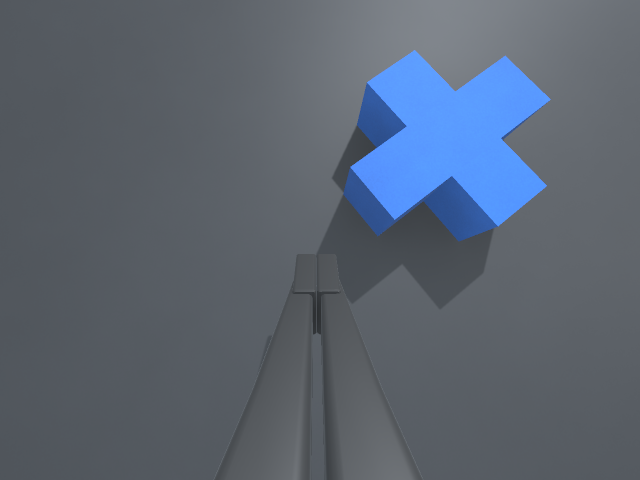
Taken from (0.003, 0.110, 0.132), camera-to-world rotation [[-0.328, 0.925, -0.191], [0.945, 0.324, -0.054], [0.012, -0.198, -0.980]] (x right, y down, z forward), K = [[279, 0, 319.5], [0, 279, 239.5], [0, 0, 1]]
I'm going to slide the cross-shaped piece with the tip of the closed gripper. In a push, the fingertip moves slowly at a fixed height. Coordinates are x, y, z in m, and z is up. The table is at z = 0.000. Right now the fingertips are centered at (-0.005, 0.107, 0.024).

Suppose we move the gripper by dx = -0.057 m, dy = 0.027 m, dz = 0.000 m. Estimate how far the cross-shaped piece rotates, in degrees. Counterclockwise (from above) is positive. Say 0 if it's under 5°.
0

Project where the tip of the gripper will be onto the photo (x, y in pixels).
(421, 165)

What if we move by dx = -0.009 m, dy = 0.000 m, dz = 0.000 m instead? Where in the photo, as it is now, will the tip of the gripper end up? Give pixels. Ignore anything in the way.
(324, 251)

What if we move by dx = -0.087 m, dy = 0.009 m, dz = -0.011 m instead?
(392, 111)

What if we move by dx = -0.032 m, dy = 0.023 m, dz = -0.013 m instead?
(389, 226)

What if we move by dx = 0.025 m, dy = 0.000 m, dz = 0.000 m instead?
(293, 339)

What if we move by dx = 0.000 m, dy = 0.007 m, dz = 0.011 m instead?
(336, 278)
